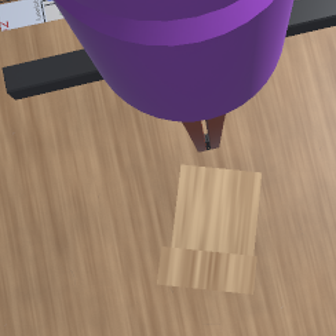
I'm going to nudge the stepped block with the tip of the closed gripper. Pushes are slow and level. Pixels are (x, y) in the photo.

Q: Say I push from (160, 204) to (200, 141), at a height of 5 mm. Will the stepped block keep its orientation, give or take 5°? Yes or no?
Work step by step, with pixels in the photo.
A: In the photo, it goes mostly up.
The center of mass is at (212, 247).
The push's line passes left of the center of mass.
Pushing up, left of the center of mass, turns it clockwise.
Answer: No
